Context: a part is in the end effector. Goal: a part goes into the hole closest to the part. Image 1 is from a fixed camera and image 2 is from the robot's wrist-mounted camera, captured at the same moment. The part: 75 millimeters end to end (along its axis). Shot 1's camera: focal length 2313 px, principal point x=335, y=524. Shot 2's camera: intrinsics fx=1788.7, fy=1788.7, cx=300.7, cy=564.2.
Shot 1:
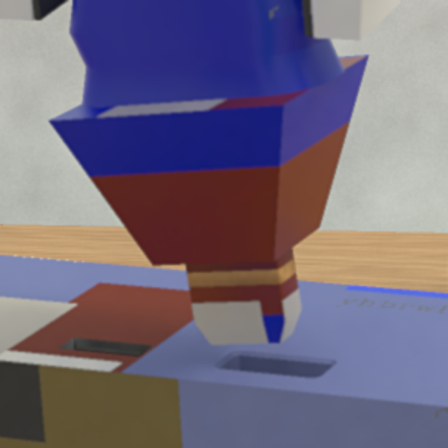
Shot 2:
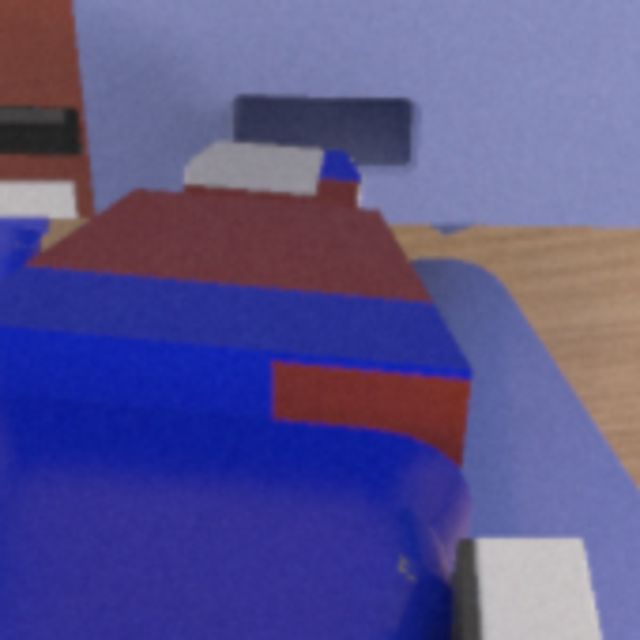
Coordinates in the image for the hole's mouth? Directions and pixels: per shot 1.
x=275, y=364

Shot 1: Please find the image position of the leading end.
x=251, y=338

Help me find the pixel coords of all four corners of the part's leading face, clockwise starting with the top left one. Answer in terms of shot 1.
x=210, y=344, x=223, y=334, x=293, y=332, x=280, y=343

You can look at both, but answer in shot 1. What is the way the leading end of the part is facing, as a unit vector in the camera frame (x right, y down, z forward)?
[0.14, 0.93, 0.35]

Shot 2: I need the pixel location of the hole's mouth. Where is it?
x=321, y=136

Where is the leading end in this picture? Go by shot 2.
x=281, y=168

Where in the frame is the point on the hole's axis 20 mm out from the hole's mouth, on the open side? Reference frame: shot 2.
x=319, y=319

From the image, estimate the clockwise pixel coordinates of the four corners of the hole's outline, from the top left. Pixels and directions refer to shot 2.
x=229, y=99, x=415, y=103, x=410, y=170, x=231, y=167

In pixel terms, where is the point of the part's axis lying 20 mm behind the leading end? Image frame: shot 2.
x=243, y=354

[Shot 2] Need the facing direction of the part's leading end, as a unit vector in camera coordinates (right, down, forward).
[0.13, -0.79, 0.60]

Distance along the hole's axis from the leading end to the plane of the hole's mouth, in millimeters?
3 mm

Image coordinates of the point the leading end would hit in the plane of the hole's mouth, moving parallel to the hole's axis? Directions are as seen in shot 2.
x=282, y=140

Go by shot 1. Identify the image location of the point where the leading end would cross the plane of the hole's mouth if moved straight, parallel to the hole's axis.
x=253, y=363

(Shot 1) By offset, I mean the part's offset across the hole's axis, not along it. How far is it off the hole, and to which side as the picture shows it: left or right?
3 mm to the left

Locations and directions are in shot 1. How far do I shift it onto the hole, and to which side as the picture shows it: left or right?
3 mm to the right

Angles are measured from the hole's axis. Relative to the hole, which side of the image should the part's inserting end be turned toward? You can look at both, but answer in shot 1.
Left

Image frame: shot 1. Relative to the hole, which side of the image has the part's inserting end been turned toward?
Right

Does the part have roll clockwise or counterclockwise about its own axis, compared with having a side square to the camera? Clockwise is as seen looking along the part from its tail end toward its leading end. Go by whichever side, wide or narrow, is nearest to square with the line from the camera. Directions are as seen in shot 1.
clockwise

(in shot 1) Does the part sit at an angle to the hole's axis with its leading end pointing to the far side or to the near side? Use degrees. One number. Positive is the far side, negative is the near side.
-2.8

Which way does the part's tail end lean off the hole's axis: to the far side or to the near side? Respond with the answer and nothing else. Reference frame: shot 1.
far side

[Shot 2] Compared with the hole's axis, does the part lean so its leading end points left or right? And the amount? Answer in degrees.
right, 6.5 degrees

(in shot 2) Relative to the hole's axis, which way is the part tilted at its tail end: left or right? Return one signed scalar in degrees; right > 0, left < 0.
-6.5
